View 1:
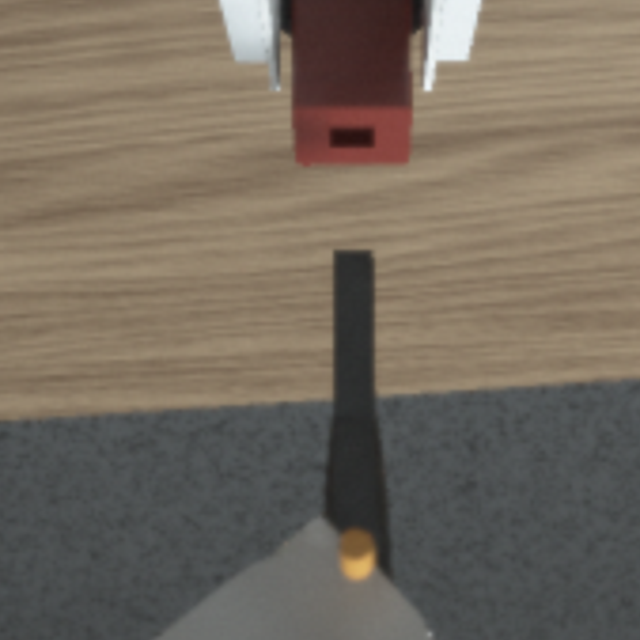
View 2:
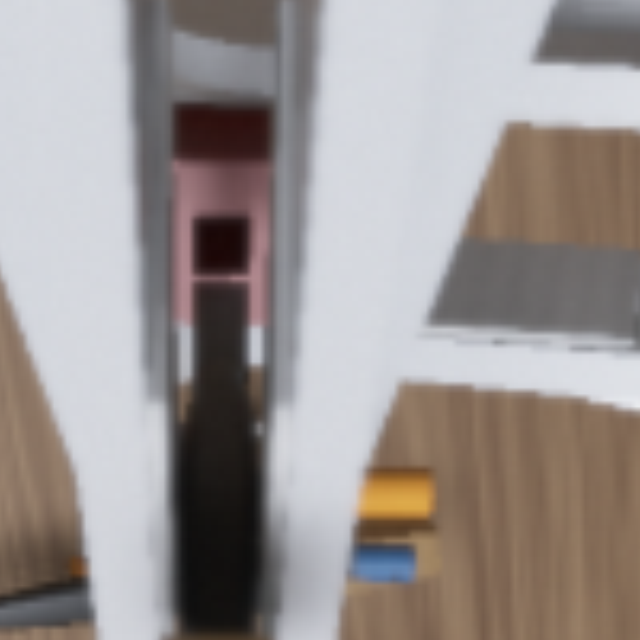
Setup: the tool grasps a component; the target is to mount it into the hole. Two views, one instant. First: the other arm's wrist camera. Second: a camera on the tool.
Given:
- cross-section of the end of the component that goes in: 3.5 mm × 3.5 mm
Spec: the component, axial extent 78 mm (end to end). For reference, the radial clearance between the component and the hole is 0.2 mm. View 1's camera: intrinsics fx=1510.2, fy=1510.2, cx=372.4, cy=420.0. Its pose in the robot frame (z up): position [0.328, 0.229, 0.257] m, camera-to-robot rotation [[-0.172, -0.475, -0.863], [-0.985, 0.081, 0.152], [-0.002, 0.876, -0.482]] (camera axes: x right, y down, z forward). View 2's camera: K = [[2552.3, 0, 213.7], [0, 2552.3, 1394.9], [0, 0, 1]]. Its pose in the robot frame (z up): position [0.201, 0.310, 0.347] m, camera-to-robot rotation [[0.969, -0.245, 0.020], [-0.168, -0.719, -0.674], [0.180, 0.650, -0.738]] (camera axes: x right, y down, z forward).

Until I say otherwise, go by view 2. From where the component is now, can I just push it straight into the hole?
Yes. It's lined up and straight, so slide it straight in.
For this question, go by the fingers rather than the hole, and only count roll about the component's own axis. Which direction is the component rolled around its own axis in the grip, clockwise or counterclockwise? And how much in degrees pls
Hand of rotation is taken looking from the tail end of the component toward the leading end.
Unclear from this view: somewhere between 24.0° clockwise and 5.0° counterclockwise. I'd look again from closer, or from another side.
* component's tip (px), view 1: [353, 257]
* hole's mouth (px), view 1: [352, 137]
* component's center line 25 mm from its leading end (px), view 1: [356, 537]
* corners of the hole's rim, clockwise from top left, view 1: [329, 126], [374, 126], [374, 148], [330, 148]
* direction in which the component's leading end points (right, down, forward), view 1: [-0.01, -0.95, 0.31]
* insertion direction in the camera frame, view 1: [-0.01, -0.95, 0.31]
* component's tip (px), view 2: [220, 307]
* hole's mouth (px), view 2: [221, 245]
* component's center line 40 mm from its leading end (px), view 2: [217, 579]
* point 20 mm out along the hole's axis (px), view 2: [220, 355]
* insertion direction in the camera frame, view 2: [0.01, -0.67, 0.74]
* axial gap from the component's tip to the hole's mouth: 11.7 mm
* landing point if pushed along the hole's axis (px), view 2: [221, 245]
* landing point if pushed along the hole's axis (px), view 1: [352, 137]
